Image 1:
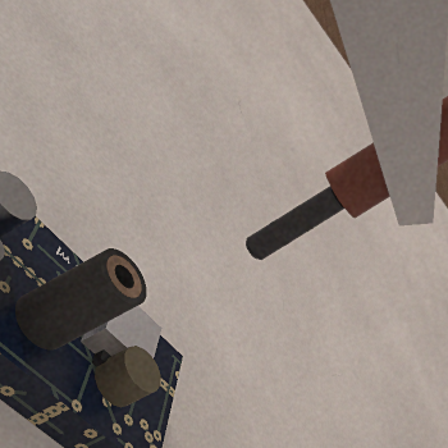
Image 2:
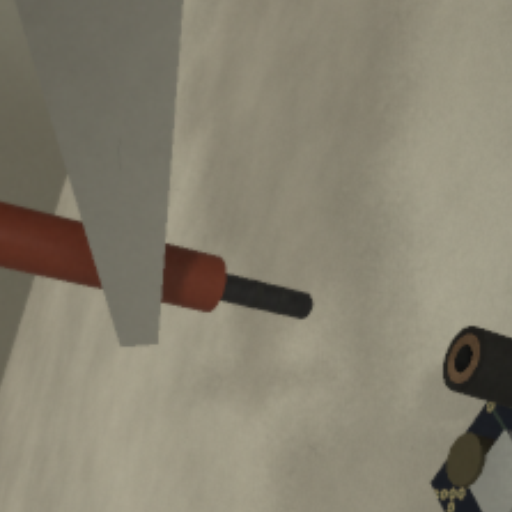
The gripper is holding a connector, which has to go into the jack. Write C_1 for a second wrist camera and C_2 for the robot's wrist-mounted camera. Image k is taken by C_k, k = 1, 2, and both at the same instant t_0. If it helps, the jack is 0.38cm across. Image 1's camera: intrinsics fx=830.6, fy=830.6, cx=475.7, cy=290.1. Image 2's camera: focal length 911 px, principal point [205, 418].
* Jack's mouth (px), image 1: [124, 276]
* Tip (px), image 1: [251, 250]
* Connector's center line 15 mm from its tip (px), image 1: [347, 191]
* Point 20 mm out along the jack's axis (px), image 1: [242, 212]
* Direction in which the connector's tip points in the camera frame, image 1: [-0.85, 0.52, 0.07]
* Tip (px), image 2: [307, 306]
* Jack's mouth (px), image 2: [463, 358]
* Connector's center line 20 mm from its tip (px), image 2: [168, 274]
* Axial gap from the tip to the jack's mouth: 20 mm
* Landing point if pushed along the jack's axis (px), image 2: [437, 347]
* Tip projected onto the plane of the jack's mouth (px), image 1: [127, 316]
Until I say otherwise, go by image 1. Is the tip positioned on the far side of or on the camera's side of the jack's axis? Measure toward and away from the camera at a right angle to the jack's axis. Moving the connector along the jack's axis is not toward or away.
Camera's side
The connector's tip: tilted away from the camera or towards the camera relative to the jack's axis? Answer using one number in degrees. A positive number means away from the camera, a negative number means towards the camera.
-8
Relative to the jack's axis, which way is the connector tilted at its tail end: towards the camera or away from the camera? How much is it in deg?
8 degrees away
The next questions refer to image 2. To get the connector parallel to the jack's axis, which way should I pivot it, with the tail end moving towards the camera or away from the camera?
Away
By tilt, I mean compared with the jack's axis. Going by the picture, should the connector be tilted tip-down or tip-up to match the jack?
tip-down
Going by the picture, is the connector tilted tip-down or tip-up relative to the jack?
tip-up
